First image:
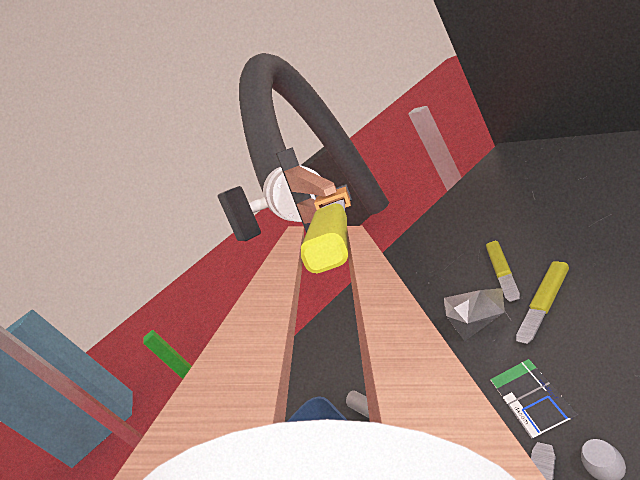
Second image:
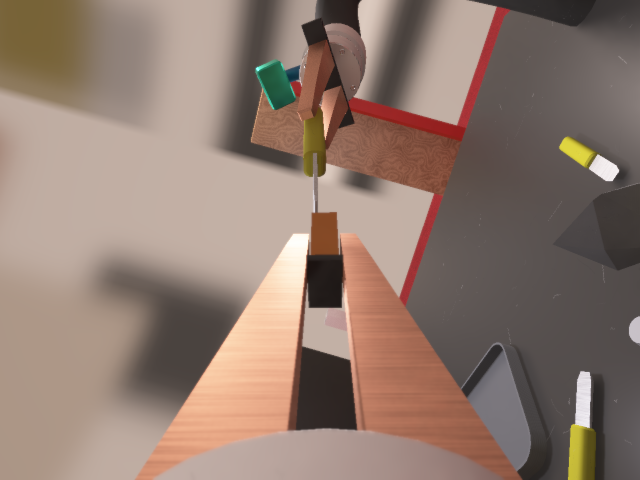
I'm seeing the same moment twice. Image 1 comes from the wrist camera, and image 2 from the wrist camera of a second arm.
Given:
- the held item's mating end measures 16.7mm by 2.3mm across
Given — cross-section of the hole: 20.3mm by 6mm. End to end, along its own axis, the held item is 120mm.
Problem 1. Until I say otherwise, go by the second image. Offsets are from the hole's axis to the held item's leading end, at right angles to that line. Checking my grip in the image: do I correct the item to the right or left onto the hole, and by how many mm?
Right, 4.2 mm
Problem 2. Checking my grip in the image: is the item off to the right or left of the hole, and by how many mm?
Left, 4.2 mm
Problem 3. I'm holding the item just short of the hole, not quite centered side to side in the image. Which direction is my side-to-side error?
Leftward.
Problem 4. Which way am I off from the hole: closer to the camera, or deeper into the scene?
Deeper into the scene.
